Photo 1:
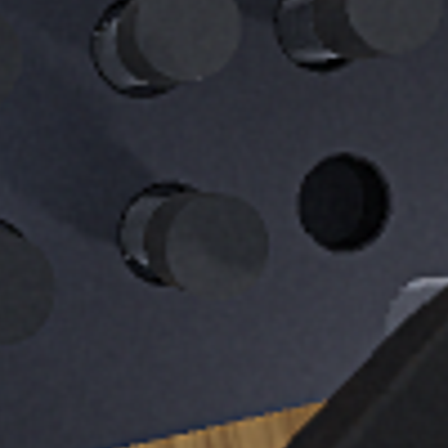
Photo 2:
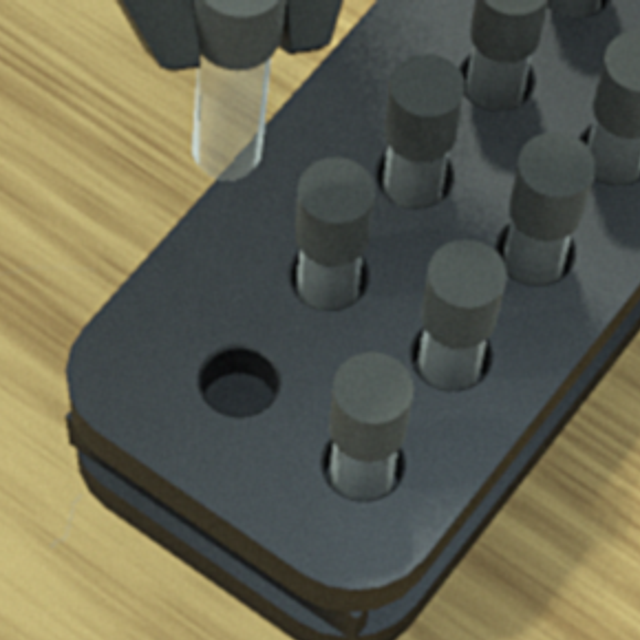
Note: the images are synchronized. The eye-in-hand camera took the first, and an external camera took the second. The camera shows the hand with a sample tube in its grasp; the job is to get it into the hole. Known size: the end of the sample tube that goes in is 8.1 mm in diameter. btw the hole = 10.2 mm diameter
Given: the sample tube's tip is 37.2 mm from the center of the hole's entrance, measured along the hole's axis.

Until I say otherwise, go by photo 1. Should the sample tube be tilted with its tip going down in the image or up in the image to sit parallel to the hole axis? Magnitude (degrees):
5° up
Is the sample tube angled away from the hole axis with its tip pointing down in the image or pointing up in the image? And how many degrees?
5° down
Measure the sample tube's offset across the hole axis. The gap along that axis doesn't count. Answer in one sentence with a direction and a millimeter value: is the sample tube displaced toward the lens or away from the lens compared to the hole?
It is displaced 4 mm toward the lens.
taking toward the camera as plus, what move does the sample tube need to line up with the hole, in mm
-4 mm
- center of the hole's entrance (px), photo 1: (345, 203)
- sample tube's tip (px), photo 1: (426, 325)
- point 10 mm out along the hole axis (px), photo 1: (378, 206)
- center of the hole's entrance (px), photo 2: (239, 380)
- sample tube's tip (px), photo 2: (226, 152)
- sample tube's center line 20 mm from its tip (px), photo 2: (233, 63)
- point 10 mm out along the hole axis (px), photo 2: (240, 343)
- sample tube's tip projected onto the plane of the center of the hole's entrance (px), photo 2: (225, 309)
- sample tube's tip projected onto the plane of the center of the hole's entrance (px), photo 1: (292, 285)
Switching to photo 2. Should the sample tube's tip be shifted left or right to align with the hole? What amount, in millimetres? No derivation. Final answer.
2 mm right
